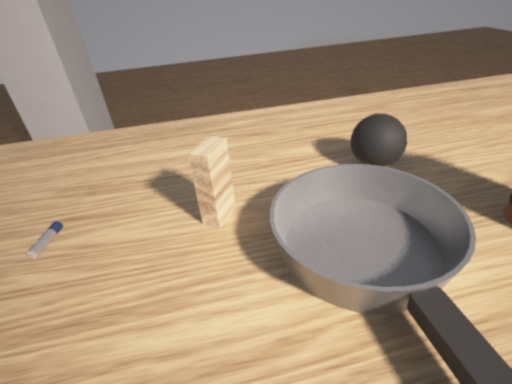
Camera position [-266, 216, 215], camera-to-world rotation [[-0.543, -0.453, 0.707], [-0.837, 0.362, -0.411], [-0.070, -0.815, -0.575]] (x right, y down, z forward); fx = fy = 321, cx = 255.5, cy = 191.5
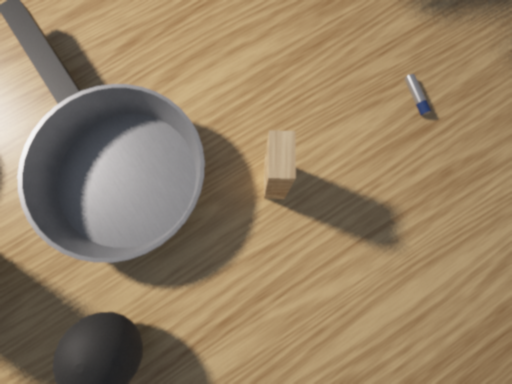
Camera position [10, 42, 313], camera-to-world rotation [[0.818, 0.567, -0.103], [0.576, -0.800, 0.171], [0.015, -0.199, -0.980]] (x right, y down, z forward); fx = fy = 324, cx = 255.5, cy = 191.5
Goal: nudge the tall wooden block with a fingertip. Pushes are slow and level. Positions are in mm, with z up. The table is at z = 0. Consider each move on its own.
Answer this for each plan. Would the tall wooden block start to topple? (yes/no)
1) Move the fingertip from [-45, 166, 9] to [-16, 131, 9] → no
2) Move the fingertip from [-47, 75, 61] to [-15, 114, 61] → yes
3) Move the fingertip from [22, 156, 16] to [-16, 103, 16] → no
